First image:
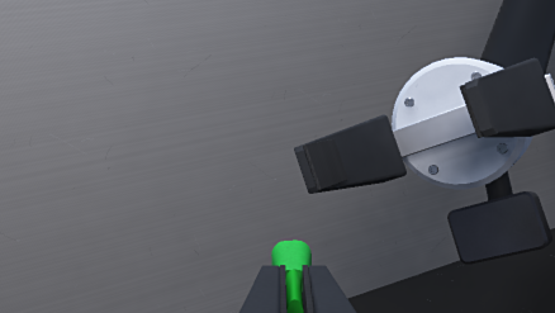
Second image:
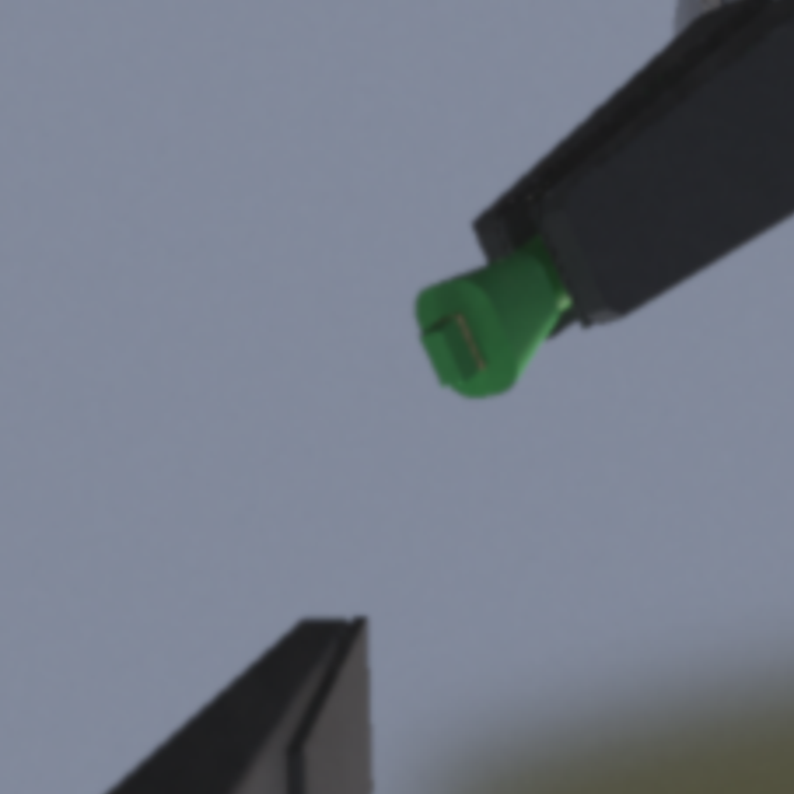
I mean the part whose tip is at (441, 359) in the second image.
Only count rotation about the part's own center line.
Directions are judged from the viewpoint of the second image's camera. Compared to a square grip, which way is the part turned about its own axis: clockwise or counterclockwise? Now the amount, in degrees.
clockwise, 1.8°
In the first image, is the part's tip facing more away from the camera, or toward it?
away
